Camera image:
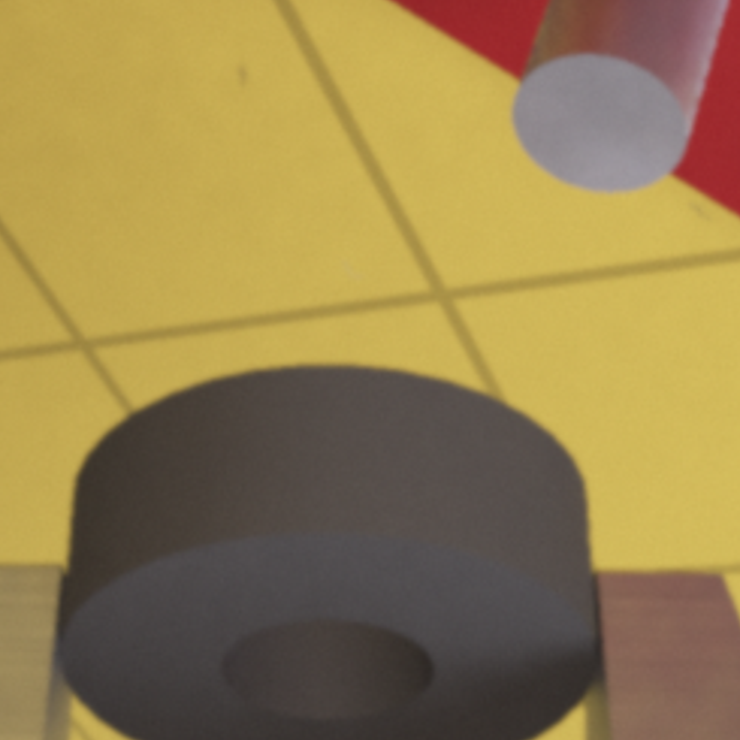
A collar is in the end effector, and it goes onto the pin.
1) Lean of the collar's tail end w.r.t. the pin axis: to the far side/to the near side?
far side
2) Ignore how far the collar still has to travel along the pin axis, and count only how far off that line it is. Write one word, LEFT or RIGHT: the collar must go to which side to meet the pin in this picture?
RIGHT
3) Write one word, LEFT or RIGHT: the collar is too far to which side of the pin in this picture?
LEFT
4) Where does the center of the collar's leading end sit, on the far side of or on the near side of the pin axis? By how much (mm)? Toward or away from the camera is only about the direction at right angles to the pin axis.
far side, 5.2 mm
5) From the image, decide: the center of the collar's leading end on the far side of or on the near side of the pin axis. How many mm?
far side, 5.2 mm
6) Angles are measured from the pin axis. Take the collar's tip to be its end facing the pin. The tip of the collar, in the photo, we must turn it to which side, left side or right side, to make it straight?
right
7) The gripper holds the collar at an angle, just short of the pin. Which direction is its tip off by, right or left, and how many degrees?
Left, 17 degrees
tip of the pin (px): [598, 125]
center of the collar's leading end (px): [329, 510]
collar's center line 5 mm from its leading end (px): [328, 596]
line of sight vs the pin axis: 42°
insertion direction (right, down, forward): [0.30, -0.78, 0.55]
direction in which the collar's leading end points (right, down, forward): [0.02, -0.87, 0.49]
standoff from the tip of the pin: 27.0 mm
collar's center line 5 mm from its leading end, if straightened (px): [300, 587]
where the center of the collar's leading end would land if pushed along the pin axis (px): [461, 153]
